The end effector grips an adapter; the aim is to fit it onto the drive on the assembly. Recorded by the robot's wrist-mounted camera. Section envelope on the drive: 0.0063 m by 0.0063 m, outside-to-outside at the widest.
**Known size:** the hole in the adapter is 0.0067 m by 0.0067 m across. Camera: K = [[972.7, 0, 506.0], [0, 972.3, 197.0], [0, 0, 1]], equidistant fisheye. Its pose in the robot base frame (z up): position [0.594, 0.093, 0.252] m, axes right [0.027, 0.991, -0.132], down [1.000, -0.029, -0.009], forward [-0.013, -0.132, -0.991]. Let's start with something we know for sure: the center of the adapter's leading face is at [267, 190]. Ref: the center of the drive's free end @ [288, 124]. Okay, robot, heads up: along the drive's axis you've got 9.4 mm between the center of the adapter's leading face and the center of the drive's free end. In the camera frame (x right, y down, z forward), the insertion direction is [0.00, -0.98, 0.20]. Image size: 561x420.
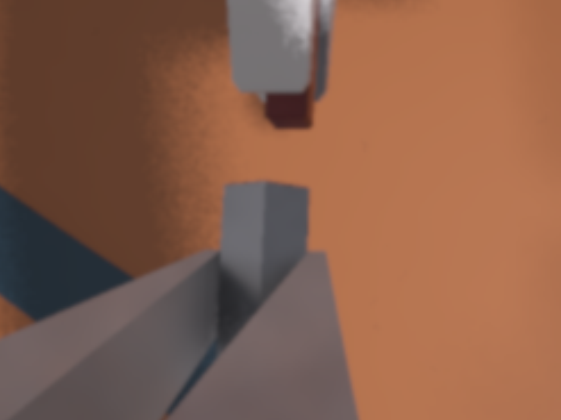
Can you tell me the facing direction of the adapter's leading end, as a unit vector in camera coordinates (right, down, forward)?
[0.00, -0.98, 0.20]
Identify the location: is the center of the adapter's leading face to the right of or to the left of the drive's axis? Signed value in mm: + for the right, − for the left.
-2.6
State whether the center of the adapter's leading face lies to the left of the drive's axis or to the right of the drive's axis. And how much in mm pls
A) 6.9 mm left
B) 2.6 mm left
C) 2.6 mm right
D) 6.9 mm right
B
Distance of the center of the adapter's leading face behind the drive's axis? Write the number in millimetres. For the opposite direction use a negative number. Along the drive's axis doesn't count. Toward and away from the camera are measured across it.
+2.8
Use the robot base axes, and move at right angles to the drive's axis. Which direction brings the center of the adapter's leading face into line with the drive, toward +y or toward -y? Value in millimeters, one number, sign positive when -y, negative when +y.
-3.5
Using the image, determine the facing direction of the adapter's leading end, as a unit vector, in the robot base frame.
[-0.98, 0.00, -0.19]
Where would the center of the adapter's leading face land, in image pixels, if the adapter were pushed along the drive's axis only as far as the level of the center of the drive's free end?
[271, 128]
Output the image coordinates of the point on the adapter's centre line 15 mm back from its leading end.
[263, 291]
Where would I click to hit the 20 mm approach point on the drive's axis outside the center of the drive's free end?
[282, 259]
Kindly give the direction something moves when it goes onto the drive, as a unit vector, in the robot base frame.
[-0.98, 0.00, -0.19]
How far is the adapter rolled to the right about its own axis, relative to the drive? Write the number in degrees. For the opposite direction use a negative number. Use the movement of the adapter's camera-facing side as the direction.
-20
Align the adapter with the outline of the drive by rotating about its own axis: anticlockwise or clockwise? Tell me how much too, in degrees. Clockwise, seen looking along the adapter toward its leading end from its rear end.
Clockwise, 20°
